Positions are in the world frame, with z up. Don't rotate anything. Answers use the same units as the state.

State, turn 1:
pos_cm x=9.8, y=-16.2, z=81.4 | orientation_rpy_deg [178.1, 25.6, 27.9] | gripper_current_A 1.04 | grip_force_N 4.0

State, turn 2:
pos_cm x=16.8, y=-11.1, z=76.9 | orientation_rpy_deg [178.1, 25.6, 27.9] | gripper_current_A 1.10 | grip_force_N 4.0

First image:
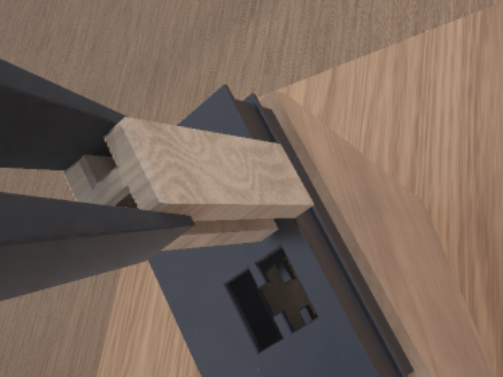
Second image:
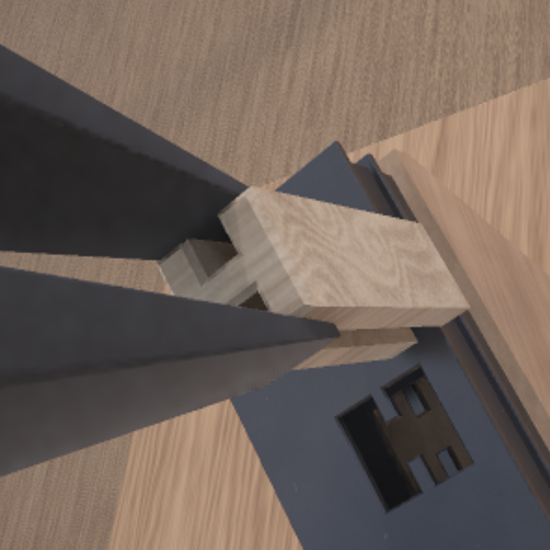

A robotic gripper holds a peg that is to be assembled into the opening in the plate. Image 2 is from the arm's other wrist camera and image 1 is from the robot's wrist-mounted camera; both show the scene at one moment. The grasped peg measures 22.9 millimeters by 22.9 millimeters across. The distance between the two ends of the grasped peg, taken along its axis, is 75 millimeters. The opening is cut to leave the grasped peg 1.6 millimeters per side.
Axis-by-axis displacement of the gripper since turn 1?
x=7.0, y=5.1, z=-4.5
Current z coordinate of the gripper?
76.9 cm
